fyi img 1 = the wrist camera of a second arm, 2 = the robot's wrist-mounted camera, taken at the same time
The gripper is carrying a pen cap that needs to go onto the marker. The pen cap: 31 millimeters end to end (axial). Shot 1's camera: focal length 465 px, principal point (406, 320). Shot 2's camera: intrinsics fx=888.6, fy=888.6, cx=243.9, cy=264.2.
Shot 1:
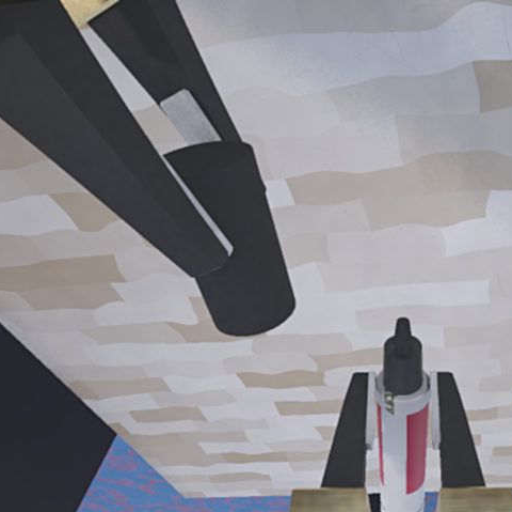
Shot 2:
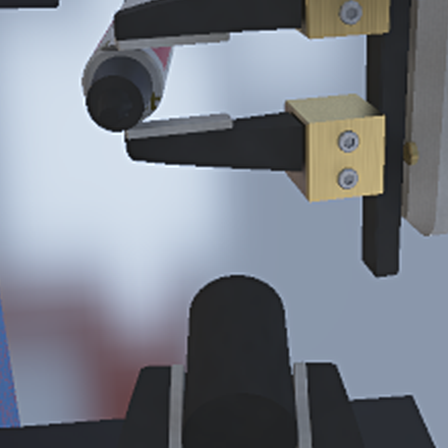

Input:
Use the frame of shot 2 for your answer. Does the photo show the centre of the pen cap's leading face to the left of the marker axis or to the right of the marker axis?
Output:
right

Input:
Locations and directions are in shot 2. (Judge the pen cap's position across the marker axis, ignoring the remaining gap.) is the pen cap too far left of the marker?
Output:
no

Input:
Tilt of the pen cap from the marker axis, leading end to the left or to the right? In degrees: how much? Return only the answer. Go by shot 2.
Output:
left, 1 degree

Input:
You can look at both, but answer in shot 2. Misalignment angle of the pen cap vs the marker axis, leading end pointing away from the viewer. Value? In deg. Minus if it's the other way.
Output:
-5

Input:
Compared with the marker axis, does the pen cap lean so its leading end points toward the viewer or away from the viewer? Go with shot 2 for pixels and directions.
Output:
toward

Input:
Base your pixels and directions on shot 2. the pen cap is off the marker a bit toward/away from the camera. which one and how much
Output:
away, 25 mm
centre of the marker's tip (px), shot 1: (403, 321)
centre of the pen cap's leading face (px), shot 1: (256, 311)
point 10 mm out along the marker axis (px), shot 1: (403, 289)
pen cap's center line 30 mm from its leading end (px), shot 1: (204, 164)
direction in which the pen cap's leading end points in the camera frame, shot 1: [0.08, 0.78, 0.62]
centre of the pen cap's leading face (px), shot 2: (236, 314)
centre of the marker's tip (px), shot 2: (109, 118)
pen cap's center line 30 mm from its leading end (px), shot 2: (240, 433)
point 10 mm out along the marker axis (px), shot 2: (102, 135)
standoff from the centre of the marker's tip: 19 mm
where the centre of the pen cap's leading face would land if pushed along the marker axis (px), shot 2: (235, 265)
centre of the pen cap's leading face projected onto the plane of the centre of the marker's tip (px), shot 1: (272, 378)
